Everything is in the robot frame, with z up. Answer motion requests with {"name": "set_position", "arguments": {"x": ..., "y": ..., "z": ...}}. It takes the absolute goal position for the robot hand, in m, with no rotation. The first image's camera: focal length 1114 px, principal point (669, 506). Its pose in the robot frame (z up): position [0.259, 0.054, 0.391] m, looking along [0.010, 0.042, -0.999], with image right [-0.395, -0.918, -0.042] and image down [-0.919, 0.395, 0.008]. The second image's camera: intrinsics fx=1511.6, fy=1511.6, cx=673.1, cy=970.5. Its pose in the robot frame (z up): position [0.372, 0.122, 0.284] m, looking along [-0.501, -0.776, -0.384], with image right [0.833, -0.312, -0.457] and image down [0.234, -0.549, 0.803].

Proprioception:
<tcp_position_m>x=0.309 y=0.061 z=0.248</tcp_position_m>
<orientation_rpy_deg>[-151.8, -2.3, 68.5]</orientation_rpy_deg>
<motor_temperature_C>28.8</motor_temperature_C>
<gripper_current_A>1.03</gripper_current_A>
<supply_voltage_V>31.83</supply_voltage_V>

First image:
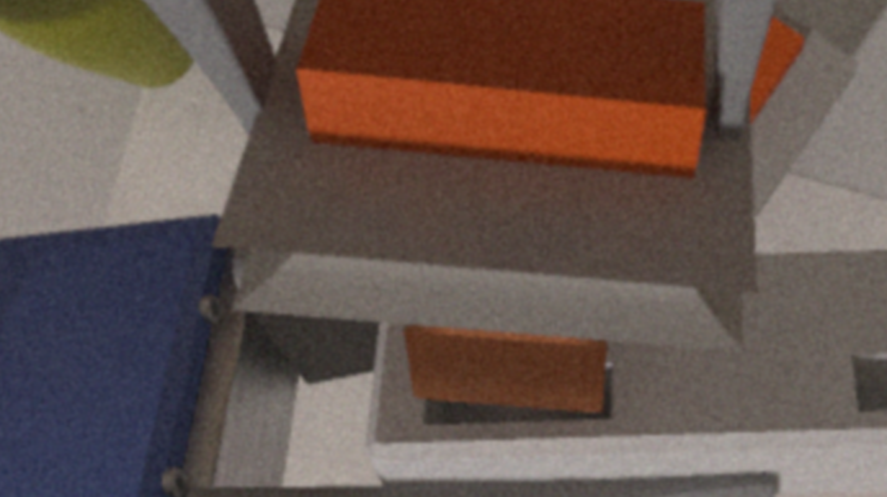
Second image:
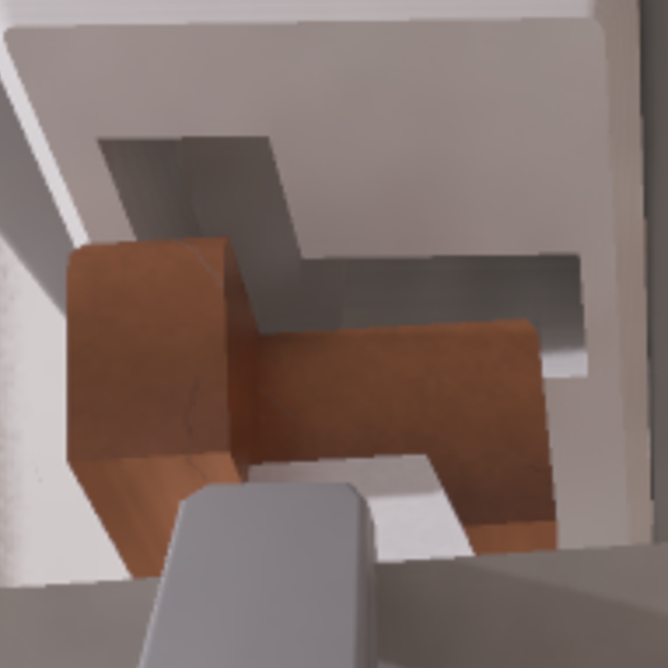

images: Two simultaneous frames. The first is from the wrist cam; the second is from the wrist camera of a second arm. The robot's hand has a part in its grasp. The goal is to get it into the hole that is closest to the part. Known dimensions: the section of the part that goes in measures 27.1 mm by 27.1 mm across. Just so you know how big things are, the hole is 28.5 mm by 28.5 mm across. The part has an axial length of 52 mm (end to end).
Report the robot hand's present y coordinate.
0.061 m

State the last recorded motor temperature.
28.8 C

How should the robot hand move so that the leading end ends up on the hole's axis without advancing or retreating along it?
{"name": "set_position", "arguments": {"x": 0.311, "y": 0.060, "z": 0.247}}
